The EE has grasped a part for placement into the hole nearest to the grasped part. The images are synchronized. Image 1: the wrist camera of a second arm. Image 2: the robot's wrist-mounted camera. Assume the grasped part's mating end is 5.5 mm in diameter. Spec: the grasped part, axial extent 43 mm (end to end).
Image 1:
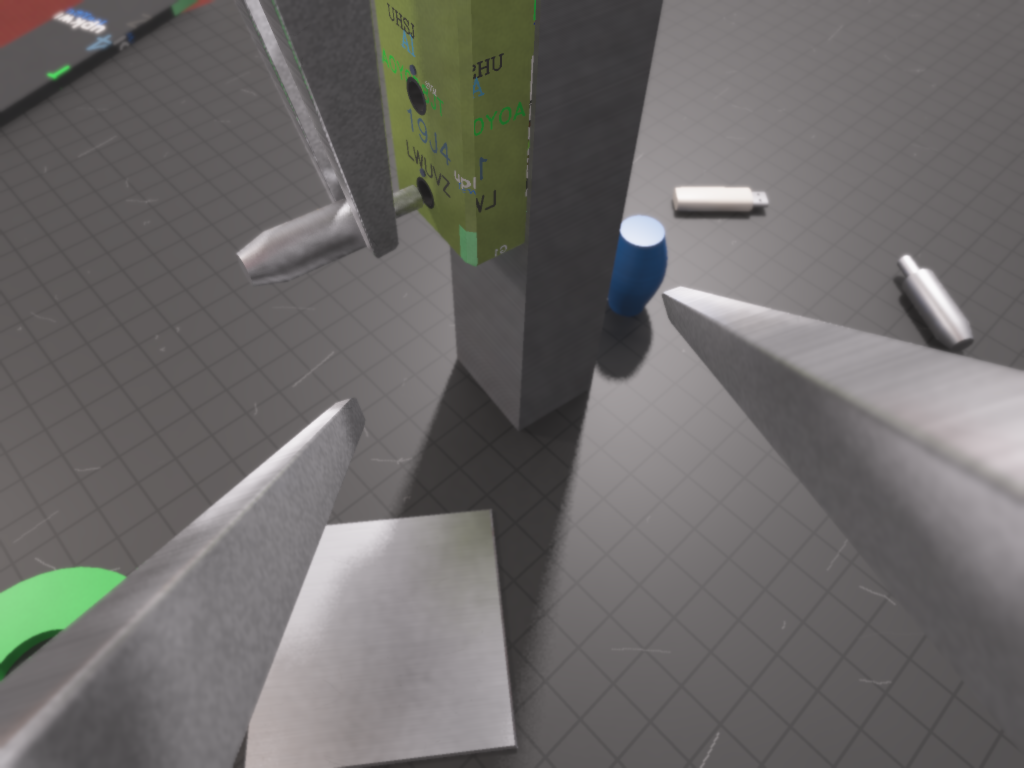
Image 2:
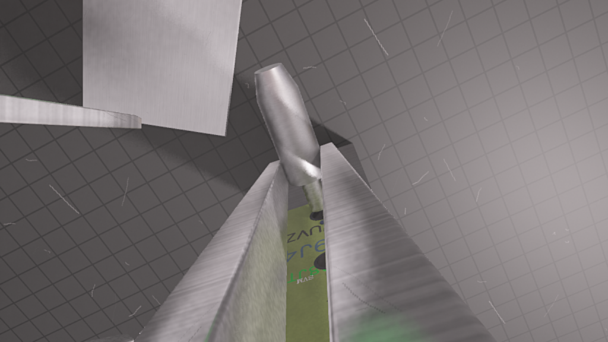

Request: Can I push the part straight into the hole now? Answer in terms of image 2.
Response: Yes. It's lined up and straight, so guide it straight in.
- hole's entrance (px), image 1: (425, 192)
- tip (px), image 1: (419, 195)
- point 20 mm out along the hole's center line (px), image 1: (348, 226)
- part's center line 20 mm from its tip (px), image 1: (342, 228)
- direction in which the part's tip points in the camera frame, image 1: [0.81, -0.46, 0.36]
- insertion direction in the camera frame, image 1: [0.81, -0.46, 0.36]
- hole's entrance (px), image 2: (322, 213)
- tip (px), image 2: (320, 209)
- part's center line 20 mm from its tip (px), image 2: (297, 147)
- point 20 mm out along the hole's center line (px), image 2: (299, 152)
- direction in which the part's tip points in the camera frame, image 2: [0.33, 0.87, 0.36]
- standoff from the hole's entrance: 1.5 mm
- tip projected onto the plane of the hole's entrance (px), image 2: (322, 213)
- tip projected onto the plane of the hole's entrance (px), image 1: (425, 192)
